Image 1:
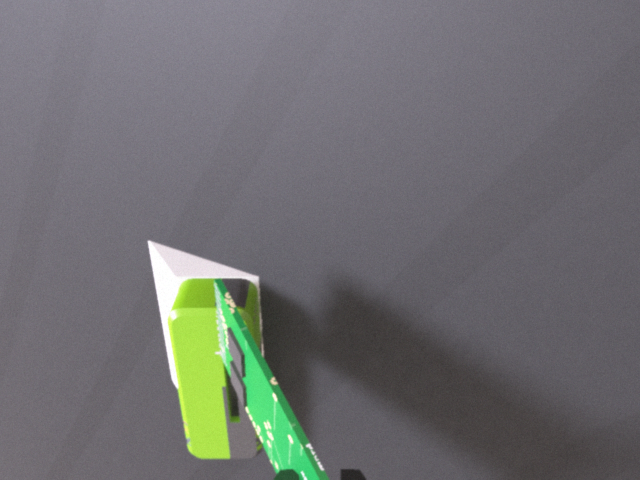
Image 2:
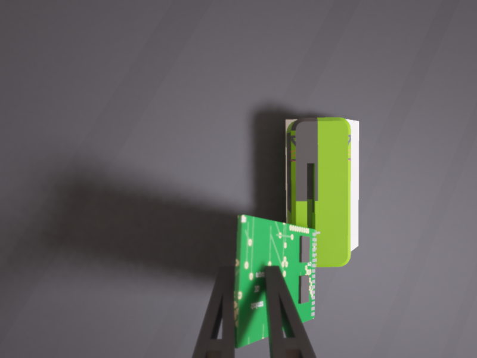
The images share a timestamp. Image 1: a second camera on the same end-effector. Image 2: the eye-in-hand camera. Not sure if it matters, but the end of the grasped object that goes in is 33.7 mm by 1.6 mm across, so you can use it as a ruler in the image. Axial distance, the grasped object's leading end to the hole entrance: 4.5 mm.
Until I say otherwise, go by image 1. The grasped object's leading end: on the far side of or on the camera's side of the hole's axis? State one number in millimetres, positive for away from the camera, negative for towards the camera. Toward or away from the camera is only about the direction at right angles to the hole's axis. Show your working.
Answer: Image 1: tip at (220, 320), hole at (230, 379)
Image 2: tip at (313, 272), hole at (311, 207)
Let g be the gap along the axis, d the offset away from image 1's camera, and s the offset to the right in image 1
s ≈ -6.0 mm
In image 1 it looks -14.4 mm out along the axis: 0.7 g + 0.71 d + 0.02 s = -14.4
In image 2 it looks 19.4 mm across the axis (down is positive): -0.9 d + 0.43 s = 19.4
Solving: g = 4.4 mm, d = -24.4 mm
Answer: -24.4

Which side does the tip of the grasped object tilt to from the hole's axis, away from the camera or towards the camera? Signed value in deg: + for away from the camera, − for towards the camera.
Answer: -8

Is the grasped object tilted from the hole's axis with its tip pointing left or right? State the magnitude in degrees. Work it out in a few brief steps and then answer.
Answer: Tip at (220, 320)
30 mm back along its center line: (268, 414)
If it were straight, that would be at (199, 406)
The difference has a component of 69.4 px right
At about 4.48 px/mm, that's 69.4 / 4.48 = 15.5 mm
Its back end leans asin(15.5 / 30) = 31° that way, so its tip points left
Answer: 31 deg left

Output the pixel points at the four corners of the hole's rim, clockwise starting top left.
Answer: (219, 332), (231, 332), (240, 422), (229, 422)

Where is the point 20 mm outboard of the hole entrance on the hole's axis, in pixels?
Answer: (219, 434)

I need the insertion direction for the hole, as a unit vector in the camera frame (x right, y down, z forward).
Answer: [0.00, -0.50, 0.87]

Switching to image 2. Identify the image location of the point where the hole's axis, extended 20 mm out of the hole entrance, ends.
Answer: (321, 215)

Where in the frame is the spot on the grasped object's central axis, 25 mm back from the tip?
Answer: (290, 274)

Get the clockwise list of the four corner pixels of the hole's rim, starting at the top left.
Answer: (306, 163), (315, 163), (315, 251), (307, 251)

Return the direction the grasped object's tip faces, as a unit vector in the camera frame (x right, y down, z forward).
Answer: [0.47, 0.17, 0.86]

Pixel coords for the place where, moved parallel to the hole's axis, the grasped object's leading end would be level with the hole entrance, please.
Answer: (311, 269)

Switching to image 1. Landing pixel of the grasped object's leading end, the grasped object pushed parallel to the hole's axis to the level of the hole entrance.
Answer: (223, 310)
